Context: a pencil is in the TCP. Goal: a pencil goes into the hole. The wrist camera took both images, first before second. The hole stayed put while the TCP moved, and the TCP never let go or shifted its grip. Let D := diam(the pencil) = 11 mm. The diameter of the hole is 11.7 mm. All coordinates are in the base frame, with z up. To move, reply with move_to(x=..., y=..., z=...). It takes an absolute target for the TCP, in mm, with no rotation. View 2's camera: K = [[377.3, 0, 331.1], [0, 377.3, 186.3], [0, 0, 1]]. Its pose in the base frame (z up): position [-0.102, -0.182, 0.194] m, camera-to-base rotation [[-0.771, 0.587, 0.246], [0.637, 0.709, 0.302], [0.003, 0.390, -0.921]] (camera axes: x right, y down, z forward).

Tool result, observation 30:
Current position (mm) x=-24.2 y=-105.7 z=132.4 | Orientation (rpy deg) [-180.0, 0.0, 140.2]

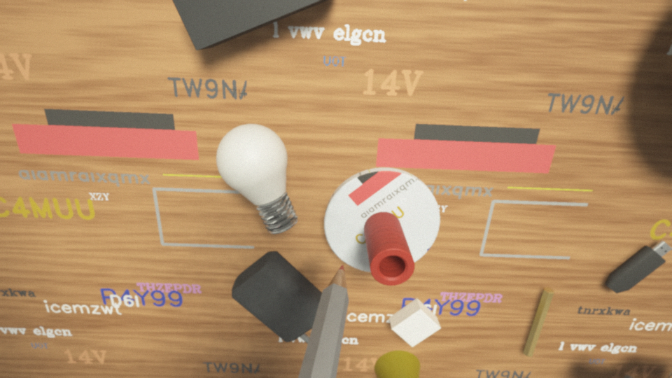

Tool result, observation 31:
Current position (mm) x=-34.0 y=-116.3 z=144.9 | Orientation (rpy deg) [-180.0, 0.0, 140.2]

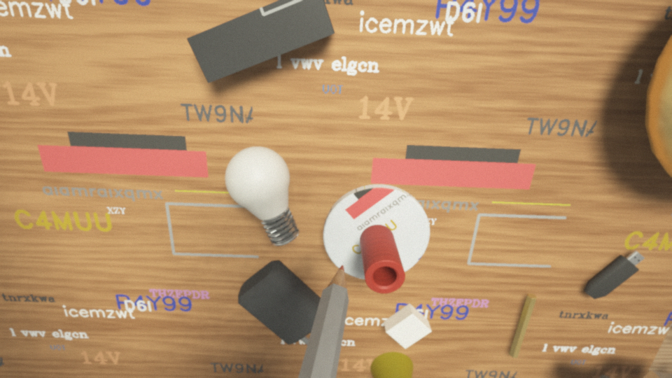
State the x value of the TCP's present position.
-34.0
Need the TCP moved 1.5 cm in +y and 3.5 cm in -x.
move_to(x=-69.0, y=-101.3, z=144.9)
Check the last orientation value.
[-180.0, 0.0, 140.2]
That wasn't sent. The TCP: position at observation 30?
x=-24.2 y=-105.7 z=132.4
